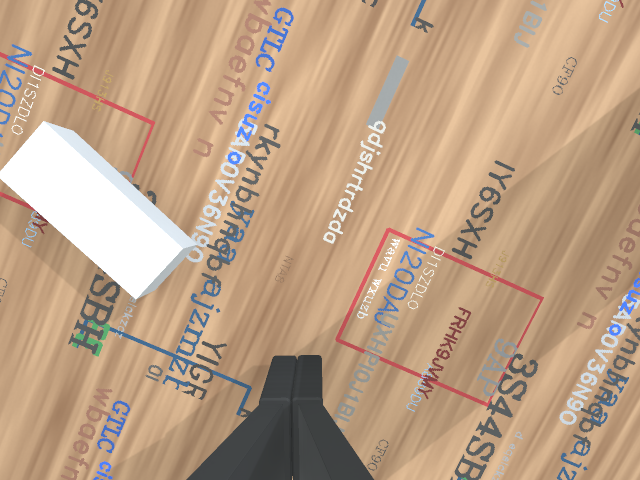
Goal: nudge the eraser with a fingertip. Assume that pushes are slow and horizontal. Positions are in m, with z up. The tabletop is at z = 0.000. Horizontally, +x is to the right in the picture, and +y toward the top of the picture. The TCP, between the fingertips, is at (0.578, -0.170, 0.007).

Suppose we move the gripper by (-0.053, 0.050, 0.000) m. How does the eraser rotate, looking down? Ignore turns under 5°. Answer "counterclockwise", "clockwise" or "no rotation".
no rotation

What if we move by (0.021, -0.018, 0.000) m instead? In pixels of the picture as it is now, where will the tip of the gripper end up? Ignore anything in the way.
(355, 434)

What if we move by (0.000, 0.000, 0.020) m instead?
(293, 424)
